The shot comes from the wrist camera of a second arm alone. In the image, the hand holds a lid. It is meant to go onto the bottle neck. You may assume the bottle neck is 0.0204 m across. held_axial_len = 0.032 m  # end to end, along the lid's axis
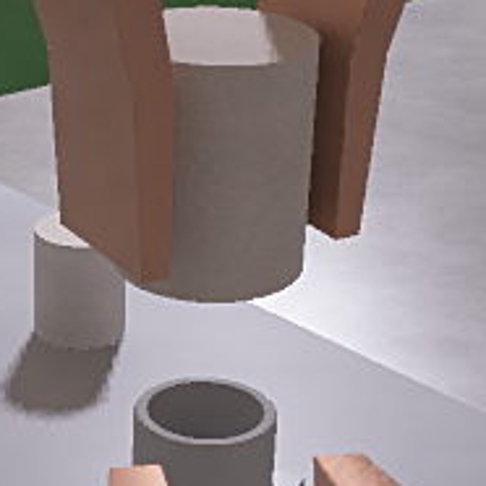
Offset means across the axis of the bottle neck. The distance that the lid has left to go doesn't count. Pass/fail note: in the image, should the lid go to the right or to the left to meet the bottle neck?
To the right
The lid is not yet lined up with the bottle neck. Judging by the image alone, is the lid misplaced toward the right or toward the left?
Toward the left
